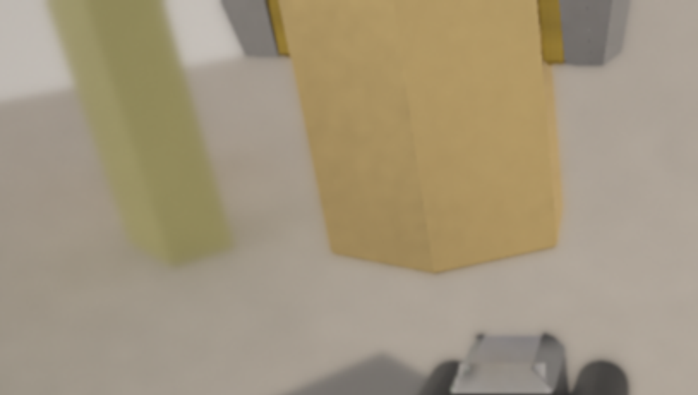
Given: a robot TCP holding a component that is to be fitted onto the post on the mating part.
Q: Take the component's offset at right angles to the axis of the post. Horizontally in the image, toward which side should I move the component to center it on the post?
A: The right.

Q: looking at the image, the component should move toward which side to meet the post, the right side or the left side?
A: the right side

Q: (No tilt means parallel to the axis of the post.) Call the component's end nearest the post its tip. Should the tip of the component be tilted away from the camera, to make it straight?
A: Yes

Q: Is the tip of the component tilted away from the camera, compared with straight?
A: No

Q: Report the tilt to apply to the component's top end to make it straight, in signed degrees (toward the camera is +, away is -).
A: +3°

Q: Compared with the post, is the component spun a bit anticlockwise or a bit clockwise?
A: anticlockwise

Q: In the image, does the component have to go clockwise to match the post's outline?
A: Yes.

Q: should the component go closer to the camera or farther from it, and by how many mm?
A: closer to the camera, 1.7 mm

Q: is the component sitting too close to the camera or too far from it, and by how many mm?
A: too far from the camera, 1.7 mm
